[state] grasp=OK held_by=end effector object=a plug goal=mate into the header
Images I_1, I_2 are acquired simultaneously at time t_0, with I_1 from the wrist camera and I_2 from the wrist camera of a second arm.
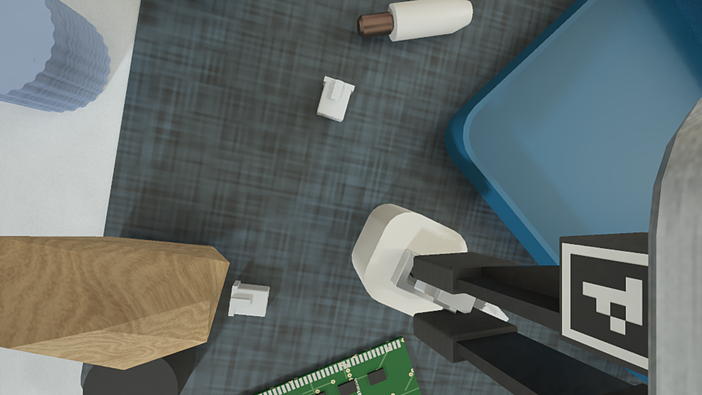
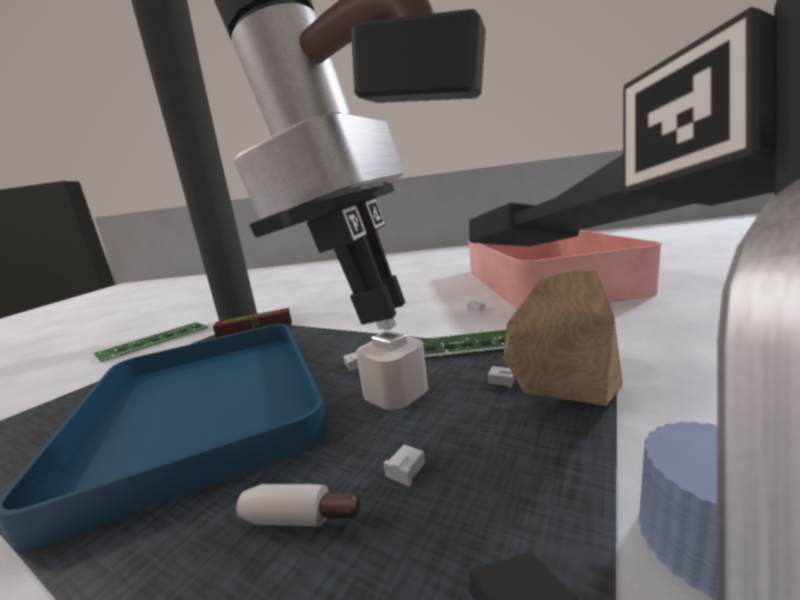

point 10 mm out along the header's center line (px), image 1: [435, 289]
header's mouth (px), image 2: [388, 335]
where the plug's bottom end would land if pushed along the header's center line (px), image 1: [424, 279]
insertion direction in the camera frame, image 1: [-0.14, -0.08, 0.99]

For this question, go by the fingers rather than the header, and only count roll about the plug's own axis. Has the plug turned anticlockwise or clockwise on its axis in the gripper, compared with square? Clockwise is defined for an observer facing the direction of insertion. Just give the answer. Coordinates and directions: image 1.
clockwise
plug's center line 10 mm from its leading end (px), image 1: [448, 292]

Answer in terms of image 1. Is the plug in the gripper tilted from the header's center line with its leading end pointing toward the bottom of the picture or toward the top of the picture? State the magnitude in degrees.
4.5° down
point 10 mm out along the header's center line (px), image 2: [386, 320]
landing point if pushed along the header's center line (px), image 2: [388, 335]

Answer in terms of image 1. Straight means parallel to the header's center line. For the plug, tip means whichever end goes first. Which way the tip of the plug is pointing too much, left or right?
It points too much to the left.
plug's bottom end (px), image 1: [430, 284]

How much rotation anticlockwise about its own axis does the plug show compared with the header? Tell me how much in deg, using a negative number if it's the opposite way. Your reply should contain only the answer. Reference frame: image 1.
-2.6

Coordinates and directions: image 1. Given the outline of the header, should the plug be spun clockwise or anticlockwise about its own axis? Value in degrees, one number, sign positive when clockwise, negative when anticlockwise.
-2.6
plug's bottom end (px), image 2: [387, 327]
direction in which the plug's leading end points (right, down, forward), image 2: [0.33, 0.90, 0.27]
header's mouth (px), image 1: [424, 279]
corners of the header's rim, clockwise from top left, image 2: [377, 336], [386, 332], [399, 335], [391, 339]
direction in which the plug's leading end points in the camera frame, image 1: [-0.34, 0.00, 0.94]

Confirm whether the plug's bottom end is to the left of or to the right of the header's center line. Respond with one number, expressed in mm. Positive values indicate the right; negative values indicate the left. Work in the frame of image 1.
0.0
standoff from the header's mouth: 5.4 mm
